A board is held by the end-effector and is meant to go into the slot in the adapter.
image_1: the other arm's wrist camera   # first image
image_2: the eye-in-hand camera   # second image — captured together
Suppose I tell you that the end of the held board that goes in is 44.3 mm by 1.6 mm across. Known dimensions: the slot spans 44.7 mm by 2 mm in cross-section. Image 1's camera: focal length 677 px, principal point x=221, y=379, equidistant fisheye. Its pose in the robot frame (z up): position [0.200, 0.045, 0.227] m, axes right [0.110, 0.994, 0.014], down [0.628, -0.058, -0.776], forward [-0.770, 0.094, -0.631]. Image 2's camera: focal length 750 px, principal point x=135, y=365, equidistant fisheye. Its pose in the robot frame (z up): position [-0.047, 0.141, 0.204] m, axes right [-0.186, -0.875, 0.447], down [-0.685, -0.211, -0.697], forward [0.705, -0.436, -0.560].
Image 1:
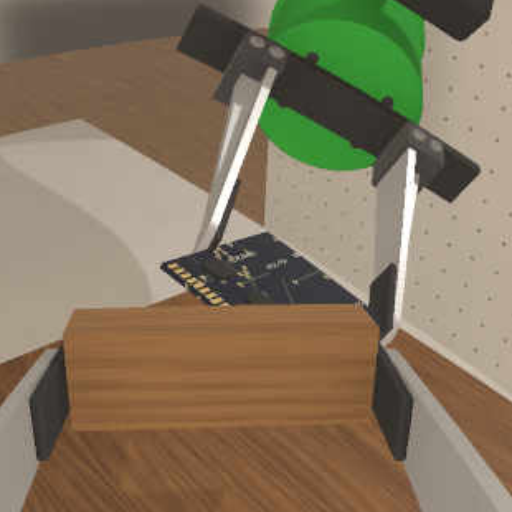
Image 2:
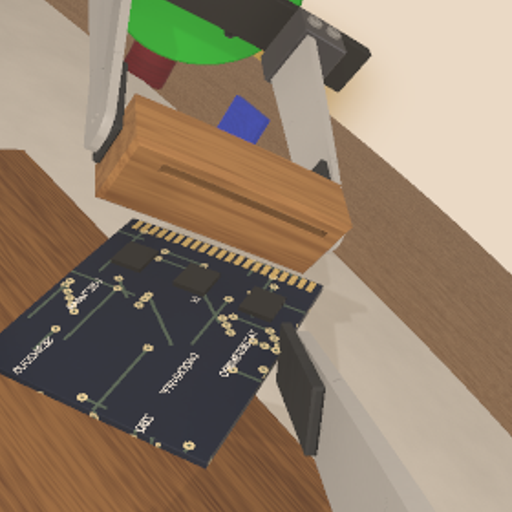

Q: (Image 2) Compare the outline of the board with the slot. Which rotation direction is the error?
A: Counterclockwise
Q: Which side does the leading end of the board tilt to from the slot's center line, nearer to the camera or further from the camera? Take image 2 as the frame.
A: Further
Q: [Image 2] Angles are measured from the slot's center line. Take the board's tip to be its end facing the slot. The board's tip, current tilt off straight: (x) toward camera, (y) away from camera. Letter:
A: y
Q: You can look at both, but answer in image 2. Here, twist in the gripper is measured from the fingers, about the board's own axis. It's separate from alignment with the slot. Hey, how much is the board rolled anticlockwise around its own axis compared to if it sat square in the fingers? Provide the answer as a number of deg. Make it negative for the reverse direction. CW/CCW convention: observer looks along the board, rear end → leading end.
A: -2.9
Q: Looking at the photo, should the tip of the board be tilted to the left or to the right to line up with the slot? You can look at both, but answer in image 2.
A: To the left.
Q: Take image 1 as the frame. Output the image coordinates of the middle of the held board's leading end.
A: x=231, y=321
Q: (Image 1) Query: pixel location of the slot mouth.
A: x=209, y=326
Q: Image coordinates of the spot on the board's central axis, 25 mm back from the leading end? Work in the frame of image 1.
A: x=280, y=297
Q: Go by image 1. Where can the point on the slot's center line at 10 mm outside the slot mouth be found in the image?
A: x=207, y=311
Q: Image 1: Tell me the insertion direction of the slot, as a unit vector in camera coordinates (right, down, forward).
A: [0.06, 0.40, -0.91]
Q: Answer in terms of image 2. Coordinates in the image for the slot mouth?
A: x=249, y=203
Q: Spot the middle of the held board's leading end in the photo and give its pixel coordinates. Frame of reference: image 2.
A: x=224, y=252
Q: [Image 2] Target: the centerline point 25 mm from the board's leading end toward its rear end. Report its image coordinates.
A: x=169, y=313
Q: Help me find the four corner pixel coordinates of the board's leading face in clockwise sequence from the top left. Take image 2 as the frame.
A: x=135, y=217, x=322, y=284, x=320, y=290, x=134, y=224
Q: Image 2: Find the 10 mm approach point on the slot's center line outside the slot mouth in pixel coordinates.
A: x=254, y=236
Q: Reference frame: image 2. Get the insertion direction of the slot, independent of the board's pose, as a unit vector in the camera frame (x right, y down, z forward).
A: [-0.02, -0.83, 0.55]
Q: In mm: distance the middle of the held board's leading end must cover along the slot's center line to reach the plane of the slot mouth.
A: 14 mm
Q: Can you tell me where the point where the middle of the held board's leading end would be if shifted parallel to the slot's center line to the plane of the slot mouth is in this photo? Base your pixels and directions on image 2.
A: x=218, y=206
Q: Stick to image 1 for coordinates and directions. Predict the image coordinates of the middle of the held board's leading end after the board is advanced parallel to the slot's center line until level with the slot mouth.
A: x=236, y=343
